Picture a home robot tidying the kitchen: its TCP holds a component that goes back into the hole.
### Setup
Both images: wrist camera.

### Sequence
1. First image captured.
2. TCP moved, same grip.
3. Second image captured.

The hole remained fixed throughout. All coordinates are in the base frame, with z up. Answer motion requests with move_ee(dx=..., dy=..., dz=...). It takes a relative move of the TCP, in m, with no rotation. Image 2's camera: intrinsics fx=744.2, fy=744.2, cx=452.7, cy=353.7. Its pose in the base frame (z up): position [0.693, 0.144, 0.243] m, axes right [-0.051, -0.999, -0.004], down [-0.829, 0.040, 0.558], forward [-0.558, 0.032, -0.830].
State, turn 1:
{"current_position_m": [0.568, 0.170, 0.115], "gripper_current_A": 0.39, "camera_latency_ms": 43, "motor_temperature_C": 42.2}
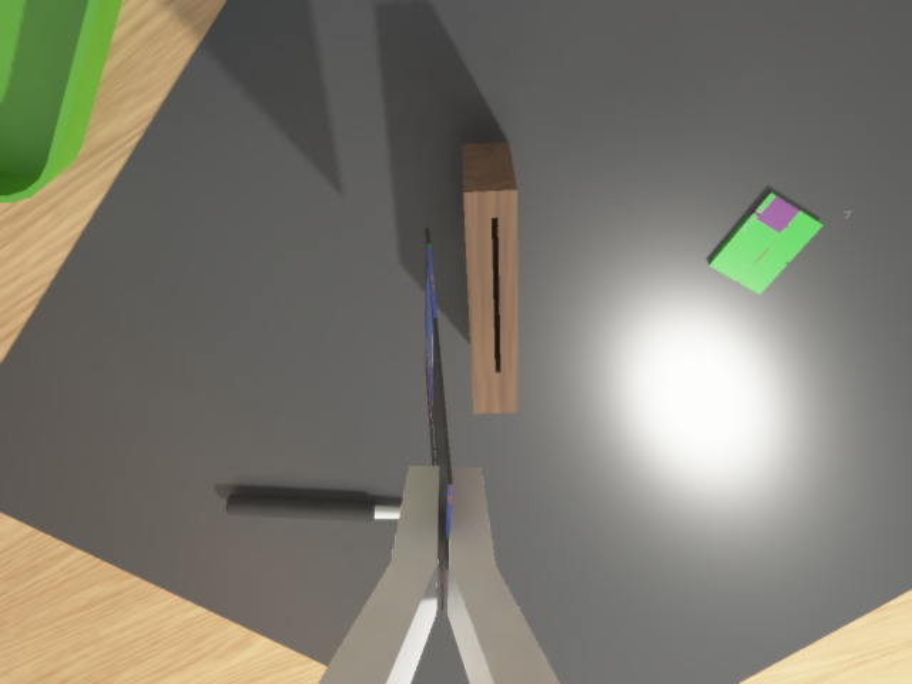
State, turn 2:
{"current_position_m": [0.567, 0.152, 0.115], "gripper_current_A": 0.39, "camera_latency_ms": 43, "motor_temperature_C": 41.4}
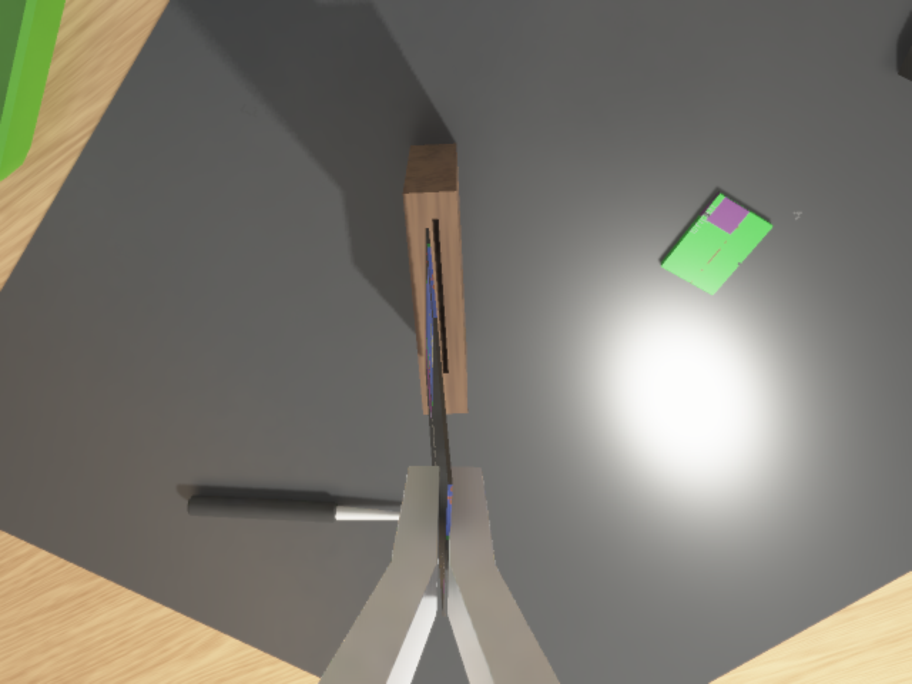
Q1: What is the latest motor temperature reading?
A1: 41.4 C
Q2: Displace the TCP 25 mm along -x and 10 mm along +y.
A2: move_ee(dx=-0.025, dy=0.010, dz=0.000)
